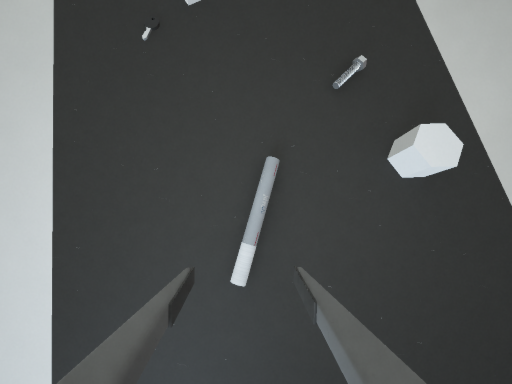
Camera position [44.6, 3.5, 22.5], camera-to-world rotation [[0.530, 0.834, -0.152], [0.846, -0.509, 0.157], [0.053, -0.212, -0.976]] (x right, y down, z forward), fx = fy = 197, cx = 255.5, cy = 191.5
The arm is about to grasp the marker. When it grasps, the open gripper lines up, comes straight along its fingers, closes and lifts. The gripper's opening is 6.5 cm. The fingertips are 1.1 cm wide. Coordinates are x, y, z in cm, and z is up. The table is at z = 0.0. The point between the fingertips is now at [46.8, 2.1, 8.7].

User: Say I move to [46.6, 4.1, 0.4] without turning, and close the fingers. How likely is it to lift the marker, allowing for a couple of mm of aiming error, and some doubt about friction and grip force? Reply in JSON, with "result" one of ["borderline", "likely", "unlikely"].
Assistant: {"result": "likely"}

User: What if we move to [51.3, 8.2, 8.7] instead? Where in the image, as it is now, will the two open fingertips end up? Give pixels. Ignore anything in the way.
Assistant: [309, 284] and [404, 283]

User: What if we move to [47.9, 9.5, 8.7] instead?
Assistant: [296, 229] and [386, 229]
